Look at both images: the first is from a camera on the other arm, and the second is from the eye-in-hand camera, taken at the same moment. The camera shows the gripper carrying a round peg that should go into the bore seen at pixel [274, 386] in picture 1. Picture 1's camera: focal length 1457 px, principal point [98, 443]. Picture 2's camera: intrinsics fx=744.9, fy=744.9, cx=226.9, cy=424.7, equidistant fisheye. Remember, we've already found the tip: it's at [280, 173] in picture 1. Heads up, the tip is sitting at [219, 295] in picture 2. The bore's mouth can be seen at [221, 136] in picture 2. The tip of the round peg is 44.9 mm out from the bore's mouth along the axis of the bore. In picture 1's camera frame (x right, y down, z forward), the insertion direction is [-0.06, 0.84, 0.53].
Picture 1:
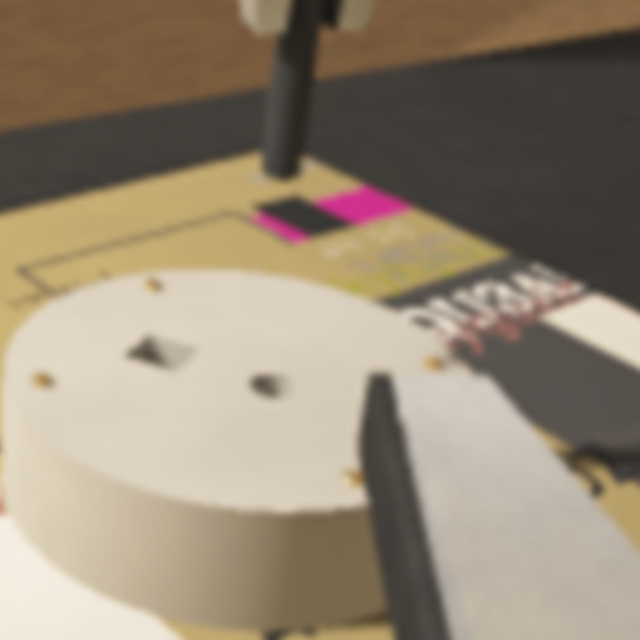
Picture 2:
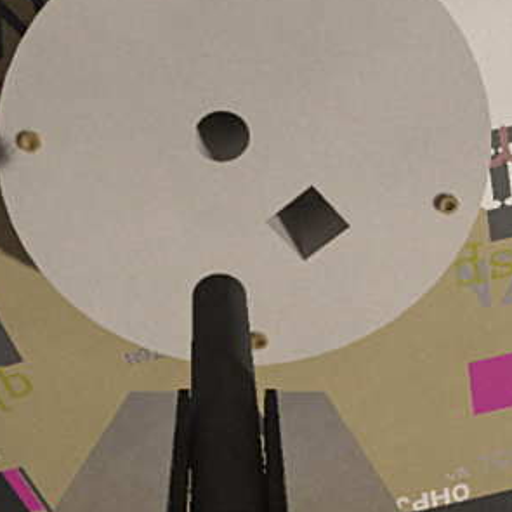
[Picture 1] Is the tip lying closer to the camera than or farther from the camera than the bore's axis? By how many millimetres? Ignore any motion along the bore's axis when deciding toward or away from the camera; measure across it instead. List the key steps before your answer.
Picture 1: tip at [280, 173], bore at [274, 386]
Picture 2: tip at [219, 295], bore at [221, 136]
Let g be the gap along the axis, d the offset away from picture 1's camera, and s the offset to the right in picture 1
s ≈ -4.8 mm
In picture 1 it looks 43.5 mm out along the axis: 0.87 g + 0.49 d = 43.5
In picture 2 it looks 24.9 mm out along the axis: 0.34 g + 0.83 d - 0.44 s = 24.9
Solving: g = 44.9 mm, d = 9.1 mm
Answer: 9.1 mm farther
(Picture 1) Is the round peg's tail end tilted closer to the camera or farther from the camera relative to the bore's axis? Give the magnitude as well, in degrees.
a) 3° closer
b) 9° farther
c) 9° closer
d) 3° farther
a
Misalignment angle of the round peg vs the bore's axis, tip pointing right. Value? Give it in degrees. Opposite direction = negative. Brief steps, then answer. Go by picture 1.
Tip at [280, 173]
30 mm back along its center line: [298, 31]
If it were straight, that would be at [299, 29]
The difference has a component of 0.9 px left
At about 5.15 px/mm, that's 0.9 / 5.15 = 0.2 mm
Its tail end leans asin(0.2 / 30) = 0° that way
Answer: 0
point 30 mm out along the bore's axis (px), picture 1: [292, 260]
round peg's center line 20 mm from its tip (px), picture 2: [222, 368]
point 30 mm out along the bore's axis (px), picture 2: [220, 197]
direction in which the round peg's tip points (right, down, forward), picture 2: [-0.03, -0.64, 0.77]
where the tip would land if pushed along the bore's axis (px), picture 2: [221, 181]
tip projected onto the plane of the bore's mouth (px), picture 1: [255, 363]
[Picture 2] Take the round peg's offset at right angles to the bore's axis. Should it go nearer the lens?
Yes
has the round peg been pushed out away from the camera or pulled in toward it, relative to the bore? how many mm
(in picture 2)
pushed out away from the camera, 10.2 mm
